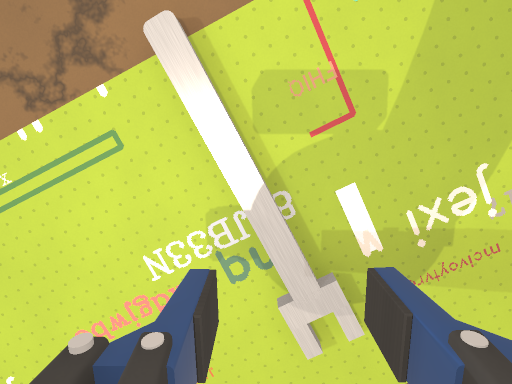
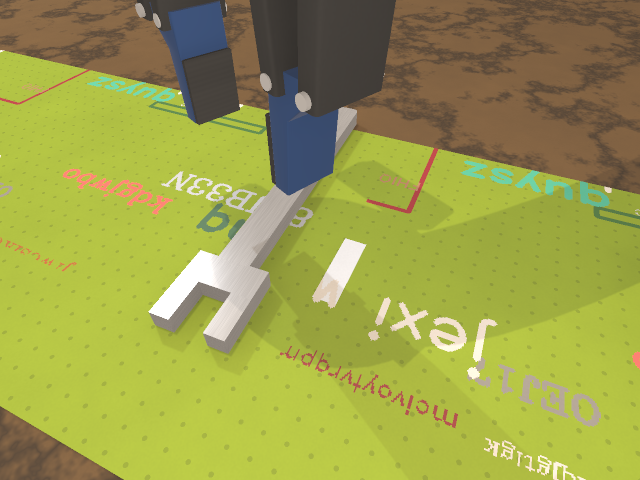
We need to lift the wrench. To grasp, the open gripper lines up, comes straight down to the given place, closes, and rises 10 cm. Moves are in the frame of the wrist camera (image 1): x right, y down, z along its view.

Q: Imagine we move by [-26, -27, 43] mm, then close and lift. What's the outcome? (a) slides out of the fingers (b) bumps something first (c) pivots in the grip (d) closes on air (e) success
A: b

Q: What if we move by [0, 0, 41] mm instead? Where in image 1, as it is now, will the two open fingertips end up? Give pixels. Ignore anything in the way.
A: [228, 265] and [333, 264]

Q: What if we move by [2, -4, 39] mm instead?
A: [232, 258] and [338, 257]

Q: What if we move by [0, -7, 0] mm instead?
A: [218, 275] and [366, 274]

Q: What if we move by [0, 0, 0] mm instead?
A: [217, 295] and [365, 294]

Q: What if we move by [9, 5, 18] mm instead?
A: [244, 293] and [369, 292]
